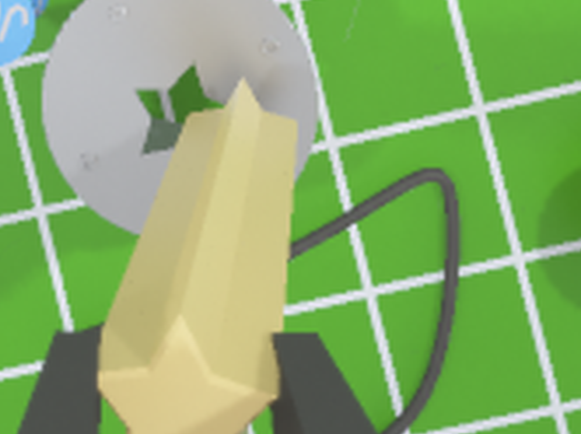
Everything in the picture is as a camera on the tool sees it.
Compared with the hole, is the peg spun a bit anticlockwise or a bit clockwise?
anticlockwise
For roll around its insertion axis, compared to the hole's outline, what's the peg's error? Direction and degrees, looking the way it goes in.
Counterclockwise 11.1°
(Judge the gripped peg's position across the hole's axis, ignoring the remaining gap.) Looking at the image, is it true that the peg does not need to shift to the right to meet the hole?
Yes
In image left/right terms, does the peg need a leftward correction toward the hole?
Yes
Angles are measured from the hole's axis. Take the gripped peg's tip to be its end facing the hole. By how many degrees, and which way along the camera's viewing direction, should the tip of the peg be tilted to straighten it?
2.0° toward the camera
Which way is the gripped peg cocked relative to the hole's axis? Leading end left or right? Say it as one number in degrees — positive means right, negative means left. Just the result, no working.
+7.6
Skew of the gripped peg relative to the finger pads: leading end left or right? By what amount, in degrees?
10.1° right
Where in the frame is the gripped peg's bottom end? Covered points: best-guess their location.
(243, 133)
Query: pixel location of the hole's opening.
(182, 117)
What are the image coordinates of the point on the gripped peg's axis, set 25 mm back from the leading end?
(234, 172)
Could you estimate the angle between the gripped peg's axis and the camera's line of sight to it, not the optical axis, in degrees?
19.2
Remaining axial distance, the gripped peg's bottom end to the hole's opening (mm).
Hard to tell at this size: probably 0 to 22 mm. A closer look would help.
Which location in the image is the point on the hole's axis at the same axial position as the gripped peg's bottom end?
(182, 132)
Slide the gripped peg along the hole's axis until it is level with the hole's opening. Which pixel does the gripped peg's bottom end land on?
(240, 118)
